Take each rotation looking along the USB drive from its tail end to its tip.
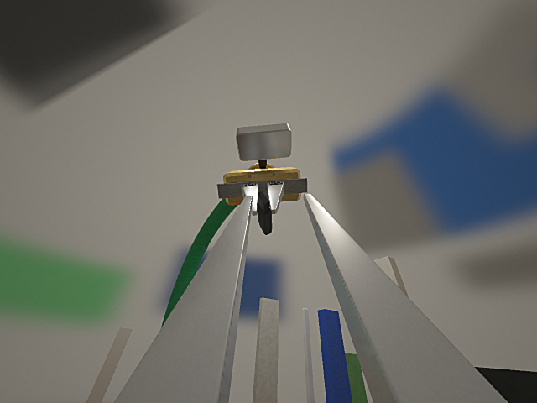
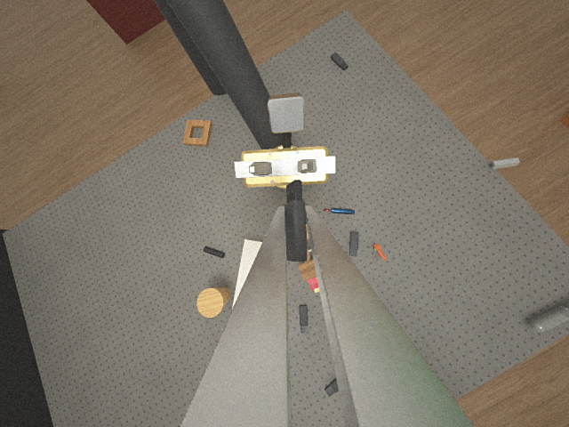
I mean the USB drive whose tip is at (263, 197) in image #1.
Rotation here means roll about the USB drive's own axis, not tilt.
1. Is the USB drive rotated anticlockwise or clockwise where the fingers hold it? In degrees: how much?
23.0 degrees clockwise
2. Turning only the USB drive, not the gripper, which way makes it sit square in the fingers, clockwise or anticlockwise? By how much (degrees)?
23.0 degrees anticlockwise
